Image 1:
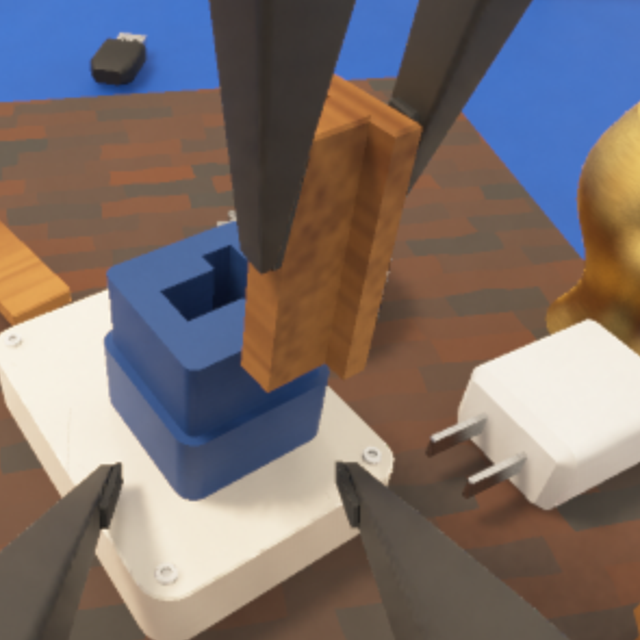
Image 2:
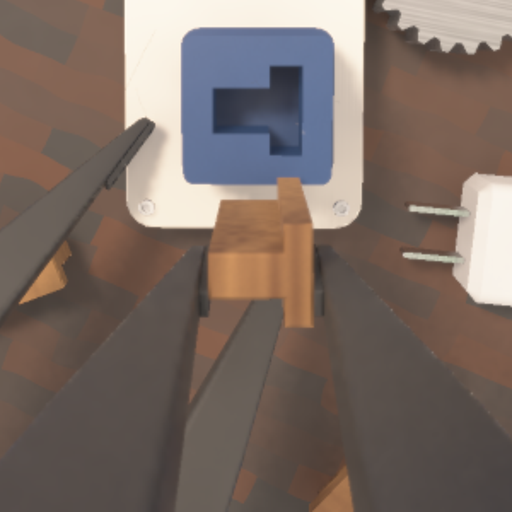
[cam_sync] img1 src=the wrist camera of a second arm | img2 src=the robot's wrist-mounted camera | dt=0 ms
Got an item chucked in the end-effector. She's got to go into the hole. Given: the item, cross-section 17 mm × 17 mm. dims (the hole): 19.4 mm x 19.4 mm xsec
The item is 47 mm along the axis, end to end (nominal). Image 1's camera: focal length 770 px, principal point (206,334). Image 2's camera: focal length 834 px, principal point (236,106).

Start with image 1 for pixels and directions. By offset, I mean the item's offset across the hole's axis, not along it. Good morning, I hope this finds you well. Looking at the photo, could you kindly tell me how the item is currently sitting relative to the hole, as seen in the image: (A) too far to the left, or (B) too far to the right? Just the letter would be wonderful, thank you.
B

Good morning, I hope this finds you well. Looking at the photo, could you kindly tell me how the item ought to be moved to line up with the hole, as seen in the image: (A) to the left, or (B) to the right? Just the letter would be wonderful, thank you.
A

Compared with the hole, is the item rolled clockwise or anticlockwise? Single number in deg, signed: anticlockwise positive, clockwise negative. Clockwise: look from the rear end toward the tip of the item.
1

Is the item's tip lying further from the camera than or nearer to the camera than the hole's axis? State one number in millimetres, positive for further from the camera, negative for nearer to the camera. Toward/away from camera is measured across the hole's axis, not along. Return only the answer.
-17
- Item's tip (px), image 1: (293,360)
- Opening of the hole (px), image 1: (217,288)
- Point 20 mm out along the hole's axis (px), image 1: (220,200)
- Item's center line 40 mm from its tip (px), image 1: (322,158)
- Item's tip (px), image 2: (260,216)
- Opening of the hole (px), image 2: (257,110)
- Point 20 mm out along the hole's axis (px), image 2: (257,119)
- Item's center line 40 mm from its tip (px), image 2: (260,266)
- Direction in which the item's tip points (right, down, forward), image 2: [0.03, -0.08, 1.00]
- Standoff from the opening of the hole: 0 mm
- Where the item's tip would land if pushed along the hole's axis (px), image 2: (260,216)
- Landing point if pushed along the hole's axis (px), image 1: (293,361)
